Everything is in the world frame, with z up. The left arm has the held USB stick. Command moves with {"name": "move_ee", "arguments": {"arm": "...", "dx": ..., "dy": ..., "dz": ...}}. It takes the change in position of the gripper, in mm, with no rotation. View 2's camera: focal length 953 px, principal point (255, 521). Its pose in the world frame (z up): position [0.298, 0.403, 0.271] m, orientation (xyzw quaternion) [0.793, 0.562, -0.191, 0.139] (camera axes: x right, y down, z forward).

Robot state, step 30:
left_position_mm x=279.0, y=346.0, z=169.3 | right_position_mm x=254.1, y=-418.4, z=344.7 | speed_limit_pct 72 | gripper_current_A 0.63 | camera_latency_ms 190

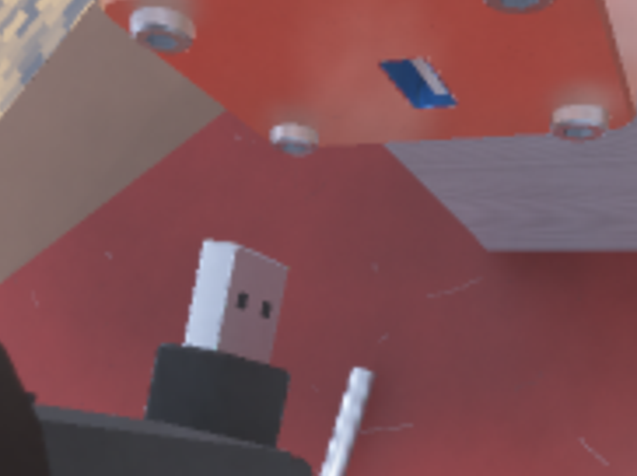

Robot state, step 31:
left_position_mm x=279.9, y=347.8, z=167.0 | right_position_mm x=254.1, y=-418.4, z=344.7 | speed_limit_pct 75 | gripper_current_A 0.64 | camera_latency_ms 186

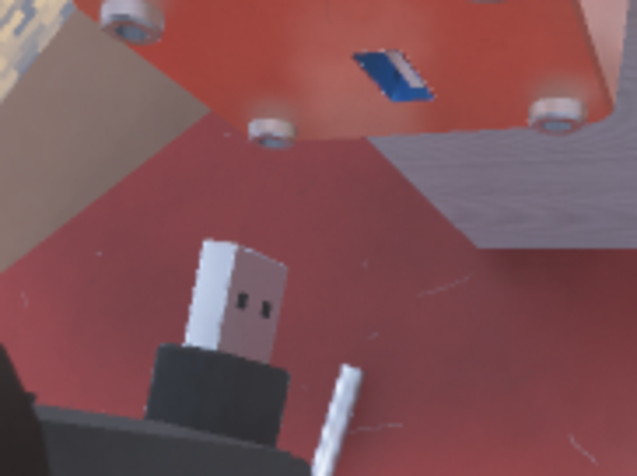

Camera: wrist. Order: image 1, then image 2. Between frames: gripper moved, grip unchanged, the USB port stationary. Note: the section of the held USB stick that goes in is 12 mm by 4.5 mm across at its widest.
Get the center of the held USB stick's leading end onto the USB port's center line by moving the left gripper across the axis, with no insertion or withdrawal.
{"name": "move_ee", "arguments": {"arm": "left", "dx": 7.2, "dy": 14.4, "dz": 1.3}}
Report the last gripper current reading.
0.64 A
